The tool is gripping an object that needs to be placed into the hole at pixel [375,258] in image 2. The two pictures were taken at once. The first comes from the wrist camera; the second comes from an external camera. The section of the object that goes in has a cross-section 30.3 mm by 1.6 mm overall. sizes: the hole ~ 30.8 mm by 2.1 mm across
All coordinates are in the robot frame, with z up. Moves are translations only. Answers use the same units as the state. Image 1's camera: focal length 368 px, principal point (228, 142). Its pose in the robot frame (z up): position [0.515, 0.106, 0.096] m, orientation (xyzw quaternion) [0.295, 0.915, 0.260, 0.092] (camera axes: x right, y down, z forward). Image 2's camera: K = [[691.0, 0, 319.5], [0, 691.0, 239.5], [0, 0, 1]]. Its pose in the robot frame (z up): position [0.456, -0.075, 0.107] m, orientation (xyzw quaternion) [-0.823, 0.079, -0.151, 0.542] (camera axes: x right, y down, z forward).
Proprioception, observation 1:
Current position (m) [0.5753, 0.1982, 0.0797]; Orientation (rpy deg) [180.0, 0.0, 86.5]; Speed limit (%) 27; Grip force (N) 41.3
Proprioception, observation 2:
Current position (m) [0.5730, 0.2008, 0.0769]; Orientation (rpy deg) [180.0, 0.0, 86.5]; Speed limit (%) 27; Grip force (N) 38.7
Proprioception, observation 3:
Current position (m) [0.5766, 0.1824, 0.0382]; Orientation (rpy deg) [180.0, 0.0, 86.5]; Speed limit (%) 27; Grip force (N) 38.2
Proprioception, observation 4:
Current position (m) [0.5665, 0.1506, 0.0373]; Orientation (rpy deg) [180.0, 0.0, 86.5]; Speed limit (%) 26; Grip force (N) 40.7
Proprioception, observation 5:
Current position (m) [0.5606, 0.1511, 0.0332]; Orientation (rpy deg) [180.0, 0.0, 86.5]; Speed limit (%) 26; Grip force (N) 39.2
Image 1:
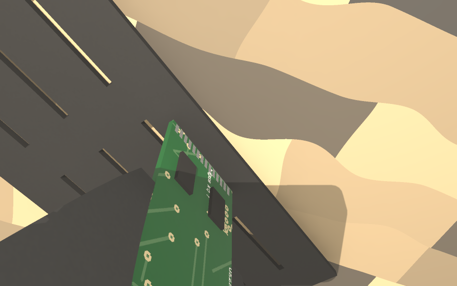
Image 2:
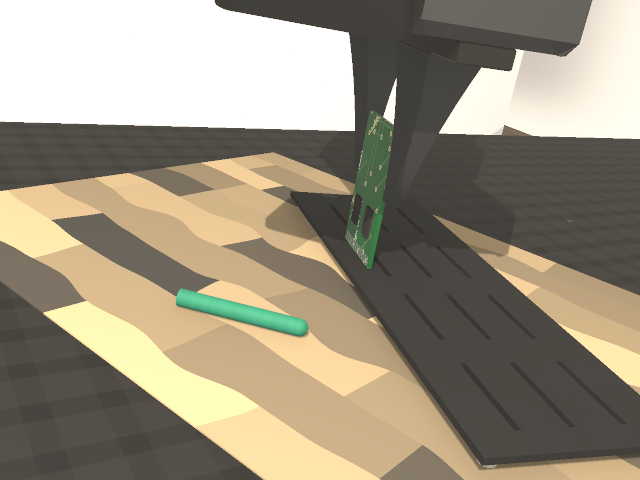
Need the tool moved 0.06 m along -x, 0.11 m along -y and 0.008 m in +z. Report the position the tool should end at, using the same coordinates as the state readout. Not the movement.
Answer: [0.5006, 0.0411, 0.0412]
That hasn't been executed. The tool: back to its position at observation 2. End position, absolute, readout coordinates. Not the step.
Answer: [0.5730, 0.2008, 0.0769]
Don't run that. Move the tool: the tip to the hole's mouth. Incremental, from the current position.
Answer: [0.0061, -0.0039, -0.0004]
